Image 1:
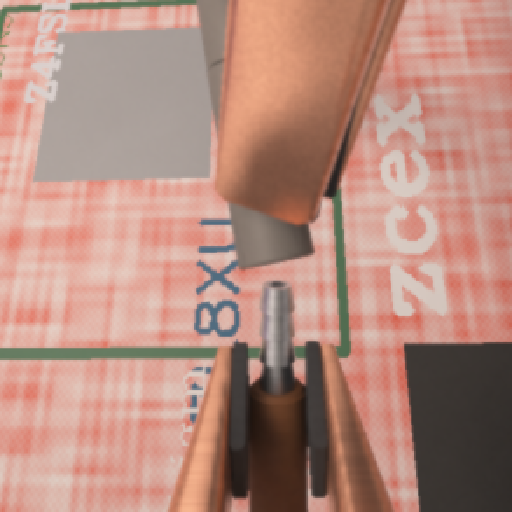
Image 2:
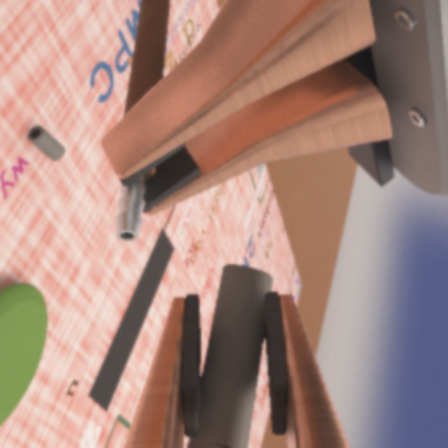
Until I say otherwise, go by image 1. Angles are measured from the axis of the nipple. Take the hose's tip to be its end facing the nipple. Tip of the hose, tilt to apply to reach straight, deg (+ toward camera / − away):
-17°
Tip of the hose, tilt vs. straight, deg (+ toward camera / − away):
17°
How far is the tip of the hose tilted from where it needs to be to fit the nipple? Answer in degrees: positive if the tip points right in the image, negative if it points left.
+11°
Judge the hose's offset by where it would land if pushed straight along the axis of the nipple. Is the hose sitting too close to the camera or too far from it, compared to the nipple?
Too close
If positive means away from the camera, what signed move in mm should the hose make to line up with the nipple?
+25.0 mm
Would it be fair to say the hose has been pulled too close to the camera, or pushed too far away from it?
pulled
